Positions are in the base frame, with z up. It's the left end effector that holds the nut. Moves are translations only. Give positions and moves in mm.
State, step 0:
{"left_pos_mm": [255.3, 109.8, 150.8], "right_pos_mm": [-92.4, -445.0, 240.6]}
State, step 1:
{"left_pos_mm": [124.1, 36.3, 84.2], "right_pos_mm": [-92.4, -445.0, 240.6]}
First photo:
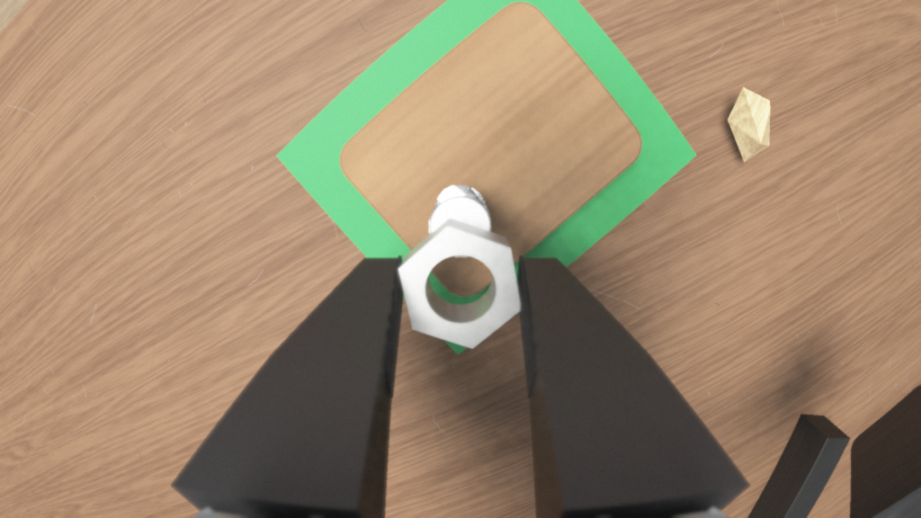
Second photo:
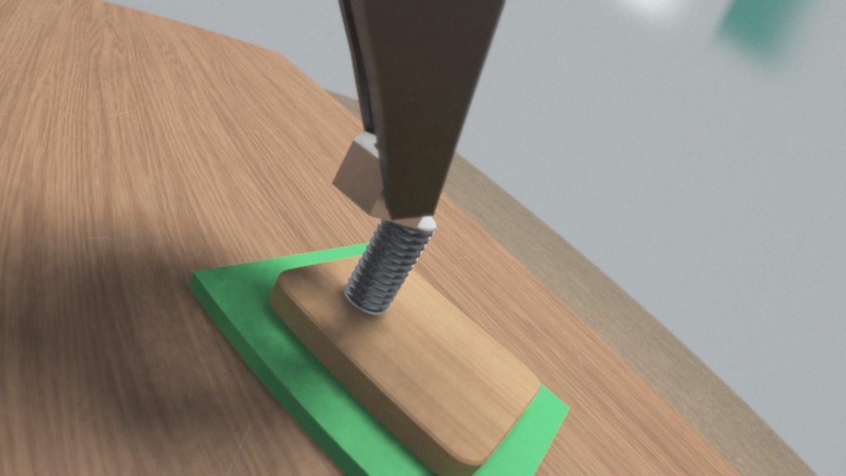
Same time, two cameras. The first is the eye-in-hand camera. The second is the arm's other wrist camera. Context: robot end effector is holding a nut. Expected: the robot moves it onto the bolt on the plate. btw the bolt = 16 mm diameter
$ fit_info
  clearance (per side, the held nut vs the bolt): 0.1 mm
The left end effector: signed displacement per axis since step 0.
[-131.2, -73.5, -66.6]

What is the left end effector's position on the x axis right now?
124.1 mm

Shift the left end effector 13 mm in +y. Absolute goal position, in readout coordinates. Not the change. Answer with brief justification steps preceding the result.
Now at [124.1, 36.3, 84.2]
Move by [0.0, 13.0, 0.0]
x: 124.1 + 0.0 = 124.1
y: 36.3 + 13.0 = 49.3
z: 84.2 + 0.0 = 84.2
Answer: [124.1, 49.3, 84.2]
